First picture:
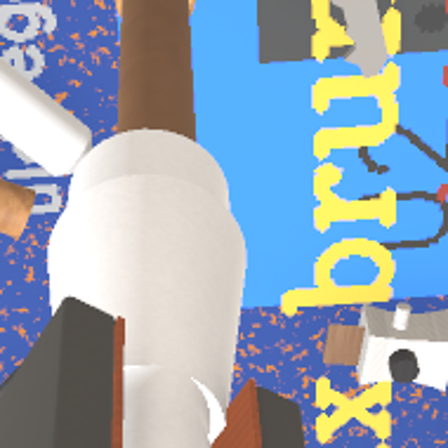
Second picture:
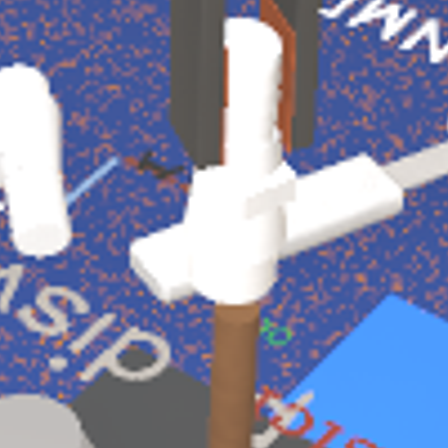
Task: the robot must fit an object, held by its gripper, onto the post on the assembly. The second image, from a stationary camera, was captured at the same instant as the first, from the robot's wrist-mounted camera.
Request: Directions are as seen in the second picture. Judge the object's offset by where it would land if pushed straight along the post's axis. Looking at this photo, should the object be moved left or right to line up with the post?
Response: It should be moved right.
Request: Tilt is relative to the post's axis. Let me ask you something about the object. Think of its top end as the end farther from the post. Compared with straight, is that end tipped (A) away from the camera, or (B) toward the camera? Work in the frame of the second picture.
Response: B
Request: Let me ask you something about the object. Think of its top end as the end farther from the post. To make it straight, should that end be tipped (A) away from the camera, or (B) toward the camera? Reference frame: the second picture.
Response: A
